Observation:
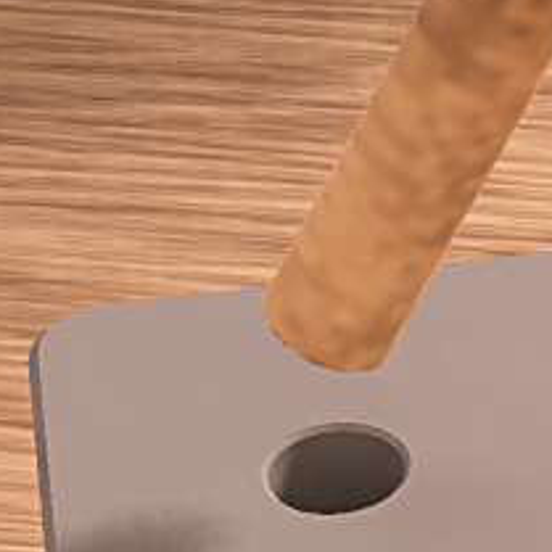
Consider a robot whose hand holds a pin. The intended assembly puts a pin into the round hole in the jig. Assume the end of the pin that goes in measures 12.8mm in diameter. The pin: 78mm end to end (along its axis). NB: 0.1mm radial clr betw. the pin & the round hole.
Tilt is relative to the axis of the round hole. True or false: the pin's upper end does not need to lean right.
true
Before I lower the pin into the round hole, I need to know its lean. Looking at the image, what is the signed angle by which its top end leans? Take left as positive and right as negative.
-30°
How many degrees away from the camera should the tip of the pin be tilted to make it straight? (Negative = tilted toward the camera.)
3°
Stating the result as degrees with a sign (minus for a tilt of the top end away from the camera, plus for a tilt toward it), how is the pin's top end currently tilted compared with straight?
-3°
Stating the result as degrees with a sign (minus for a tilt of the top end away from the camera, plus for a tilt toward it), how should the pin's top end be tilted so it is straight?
+3°
